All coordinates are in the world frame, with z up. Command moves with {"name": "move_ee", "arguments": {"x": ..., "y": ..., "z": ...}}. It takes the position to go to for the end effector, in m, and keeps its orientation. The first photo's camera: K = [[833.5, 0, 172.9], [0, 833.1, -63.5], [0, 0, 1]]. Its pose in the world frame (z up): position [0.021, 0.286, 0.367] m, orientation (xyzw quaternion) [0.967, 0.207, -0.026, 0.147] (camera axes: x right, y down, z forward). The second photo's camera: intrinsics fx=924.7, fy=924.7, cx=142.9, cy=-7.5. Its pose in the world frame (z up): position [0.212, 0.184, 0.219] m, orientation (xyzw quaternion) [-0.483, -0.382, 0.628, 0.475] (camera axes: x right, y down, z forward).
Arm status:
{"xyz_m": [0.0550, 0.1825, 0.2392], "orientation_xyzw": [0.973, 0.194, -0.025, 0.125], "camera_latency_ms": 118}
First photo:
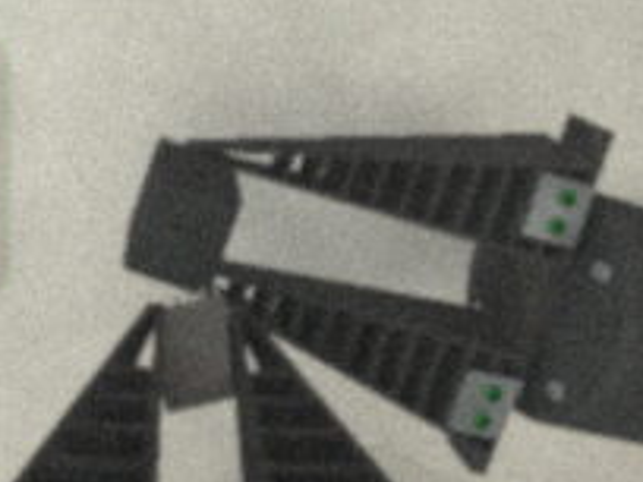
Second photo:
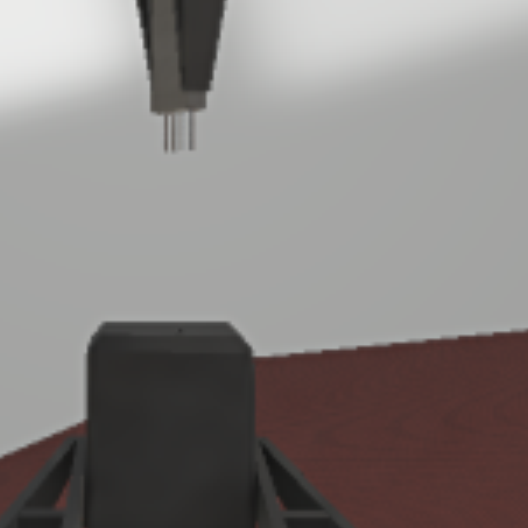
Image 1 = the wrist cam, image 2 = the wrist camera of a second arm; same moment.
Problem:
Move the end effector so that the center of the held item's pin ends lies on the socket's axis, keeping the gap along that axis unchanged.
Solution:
{"name": "move_ee", "arguments": {"x": 0.0550, "y": 0.1826, "z": 0.2392}}
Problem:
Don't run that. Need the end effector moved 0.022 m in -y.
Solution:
{"name": "move_ee", "arguments": {"x": 0.0550, "y": 0.1605, "z": 0.2392}}
